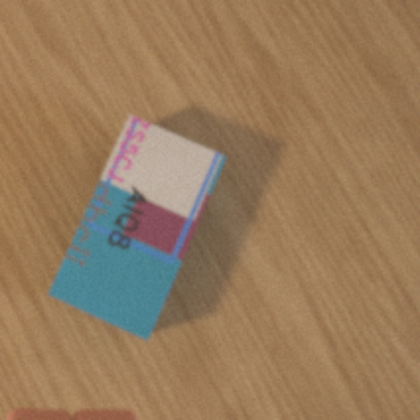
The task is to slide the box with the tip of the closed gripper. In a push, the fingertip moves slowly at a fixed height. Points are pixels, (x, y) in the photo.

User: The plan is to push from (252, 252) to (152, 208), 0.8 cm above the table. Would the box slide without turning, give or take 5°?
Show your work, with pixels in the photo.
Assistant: In the photo, it goes mostly left.
The center of mass is at (134, 228).
The push's line passes above the center of mass.
Pushing left, above the center of mass, turns it counterclockwise.
Answer: No.
